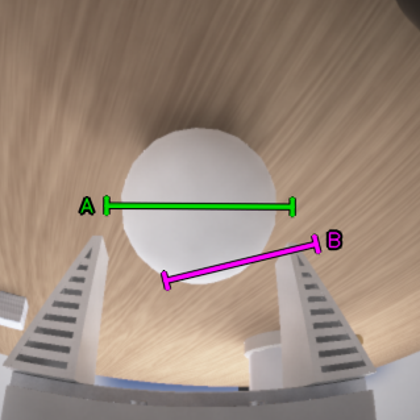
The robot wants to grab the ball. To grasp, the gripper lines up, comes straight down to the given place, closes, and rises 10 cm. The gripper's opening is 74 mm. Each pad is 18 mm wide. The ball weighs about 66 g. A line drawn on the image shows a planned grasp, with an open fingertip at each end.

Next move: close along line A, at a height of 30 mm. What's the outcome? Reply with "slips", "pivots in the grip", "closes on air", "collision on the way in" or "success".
success
